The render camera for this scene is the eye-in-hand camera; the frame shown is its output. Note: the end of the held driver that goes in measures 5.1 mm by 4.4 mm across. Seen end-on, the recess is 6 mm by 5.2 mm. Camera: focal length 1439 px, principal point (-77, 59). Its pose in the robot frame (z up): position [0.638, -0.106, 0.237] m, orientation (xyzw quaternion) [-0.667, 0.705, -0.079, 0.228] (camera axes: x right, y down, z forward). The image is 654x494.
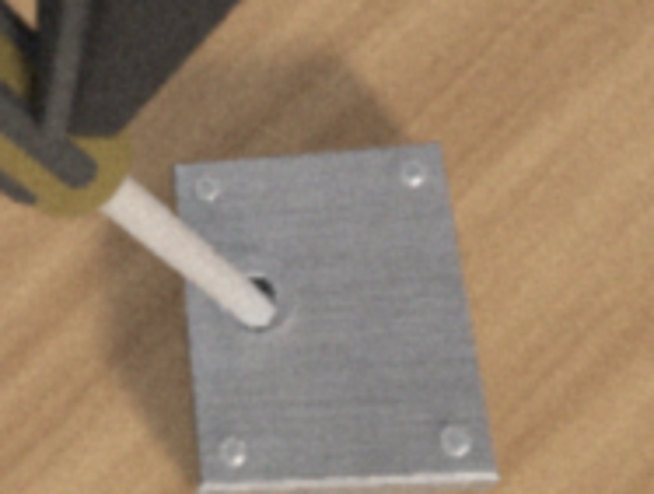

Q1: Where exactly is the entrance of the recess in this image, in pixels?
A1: (256, 293)
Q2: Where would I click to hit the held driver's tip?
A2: (258, 311)
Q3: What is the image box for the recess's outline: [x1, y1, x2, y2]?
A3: [236, 275, 275, 310]
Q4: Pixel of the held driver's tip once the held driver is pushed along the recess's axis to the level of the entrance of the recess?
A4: (258, 316)
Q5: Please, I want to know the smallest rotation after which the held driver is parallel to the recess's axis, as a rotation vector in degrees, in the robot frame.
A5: [16, 0, 0]
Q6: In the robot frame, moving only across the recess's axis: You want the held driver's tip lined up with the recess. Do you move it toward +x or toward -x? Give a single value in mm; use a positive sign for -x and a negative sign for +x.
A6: -4
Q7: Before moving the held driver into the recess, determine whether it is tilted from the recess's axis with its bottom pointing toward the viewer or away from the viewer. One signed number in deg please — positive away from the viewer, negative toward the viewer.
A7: 1
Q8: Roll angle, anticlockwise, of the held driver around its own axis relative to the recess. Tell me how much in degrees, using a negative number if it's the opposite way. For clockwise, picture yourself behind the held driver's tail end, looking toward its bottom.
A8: 0
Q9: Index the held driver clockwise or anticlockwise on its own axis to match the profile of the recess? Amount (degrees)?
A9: 0°
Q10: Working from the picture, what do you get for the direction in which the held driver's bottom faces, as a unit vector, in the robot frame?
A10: [0.00, -0.27, -0.96]
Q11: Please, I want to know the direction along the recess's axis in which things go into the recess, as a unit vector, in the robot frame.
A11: [0.00, 0.00, -1.00]
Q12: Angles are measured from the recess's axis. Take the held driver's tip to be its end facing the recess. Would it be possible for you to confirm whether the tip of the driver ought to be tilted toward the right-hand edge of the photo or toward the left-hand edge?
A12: It ought to be tilted toward the left-hand edge.
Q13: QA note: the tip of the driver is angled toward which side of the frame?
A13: Right
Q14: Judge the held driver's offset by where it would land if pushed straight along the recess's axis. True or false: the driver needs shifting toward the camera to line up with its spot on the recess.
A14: False
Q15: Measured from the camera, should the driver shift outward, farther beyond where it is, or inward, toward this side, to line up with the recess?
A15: Outward
